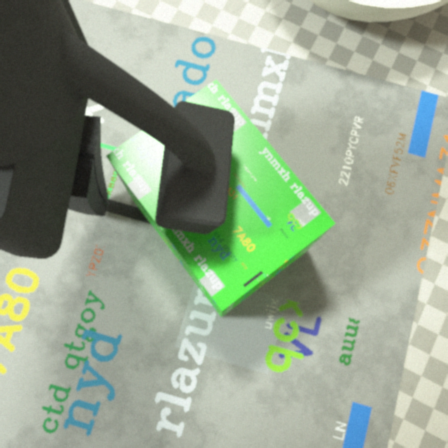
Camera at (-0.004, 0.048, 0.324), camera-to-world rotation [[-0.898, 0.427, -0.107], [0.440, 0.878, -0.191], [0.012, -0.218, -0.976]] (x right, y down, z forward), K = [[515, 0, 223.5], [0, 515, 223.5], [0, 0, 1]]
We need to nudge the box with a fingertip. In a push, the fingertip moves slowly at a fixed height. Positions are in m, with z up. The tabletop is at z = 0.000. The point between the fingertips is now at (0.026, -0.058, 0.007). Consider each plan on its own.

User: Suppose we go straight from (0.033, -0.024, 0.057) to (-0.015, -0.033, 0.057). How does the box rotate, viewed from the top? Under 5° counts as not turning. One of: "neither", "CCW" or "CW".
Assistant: CW

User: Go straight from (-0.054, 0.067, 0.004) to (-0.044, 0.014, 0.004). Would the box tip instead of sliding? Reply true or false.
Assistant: false

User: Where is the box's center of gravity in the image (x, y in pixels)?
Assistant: (219, 208)

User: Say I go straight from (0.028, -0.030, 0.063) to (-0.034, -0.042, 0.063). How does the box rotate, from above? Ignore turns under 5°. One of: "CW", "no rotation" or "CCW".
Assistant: CW

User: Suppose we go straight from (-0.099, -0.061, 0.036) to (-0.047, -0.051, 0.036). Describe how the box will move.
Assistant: It slides, and turns counterclockwise by about 25° (seen from above).

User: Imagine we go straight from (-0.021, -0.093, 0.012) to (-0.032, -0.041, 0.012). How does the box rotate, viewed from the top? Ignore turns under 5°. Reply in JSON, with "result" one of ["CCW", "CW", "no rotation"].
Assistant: {"result": "no rotation"}
